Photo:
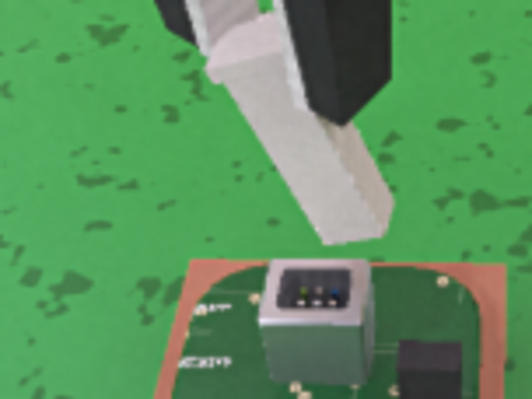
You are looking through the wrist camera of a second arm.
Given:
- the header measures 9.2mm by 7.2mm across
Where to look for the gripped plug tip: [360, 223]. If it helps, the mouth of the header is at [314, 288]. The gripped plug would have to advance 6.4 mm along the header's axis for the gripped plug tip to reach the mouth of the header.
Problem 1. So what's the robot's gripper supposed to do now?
Tilt the gripped plug's back end 19 degrees right and 4 degrees closer to the camera, pivoting on its tip. Roll it 8 degrees counterclockwise, as seen from its back end. Move the gripped plug 6.7 mm left and 3.8 mm closer to the camera. Then guide it straight in.
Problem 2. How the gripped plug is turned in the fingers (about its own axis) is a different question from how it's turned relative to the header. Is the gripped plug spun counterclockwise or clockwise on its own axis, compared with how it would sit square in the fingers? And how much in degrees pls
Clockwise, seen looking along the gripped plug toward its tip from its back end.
29 degrees counterclockwise
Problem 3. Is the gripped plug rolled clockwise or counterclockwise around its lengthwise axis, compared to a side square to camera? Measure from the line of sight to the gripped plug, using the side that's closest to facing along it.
clockwise
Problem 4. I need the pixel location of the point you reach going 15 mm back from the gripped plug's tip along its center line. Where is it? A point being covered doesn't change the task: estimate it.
[307, 132]
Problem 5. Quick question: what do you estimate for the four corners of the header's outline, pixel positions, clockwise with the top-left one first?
[282, 267], [353, 268], [347, 310], [274, 309]
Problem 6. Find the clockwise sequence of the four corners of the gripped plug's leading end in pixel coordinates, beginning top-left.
[335, 209], [396, 199], [385, 238], [324, 247]
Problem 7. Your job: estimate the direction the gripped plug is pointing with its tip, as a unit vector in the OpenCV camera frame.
[0.40, 0.60, 0.69]
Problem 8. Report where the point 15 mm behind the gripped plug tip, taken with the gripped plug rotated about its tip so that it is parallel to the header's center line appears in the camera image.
[350, 125]
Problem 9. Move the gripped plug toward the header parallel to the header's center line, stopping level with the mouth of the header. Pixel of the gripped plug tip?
[363, 260]
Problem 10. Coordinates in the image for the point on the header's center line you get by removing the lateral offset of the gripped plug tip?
[308, 252]
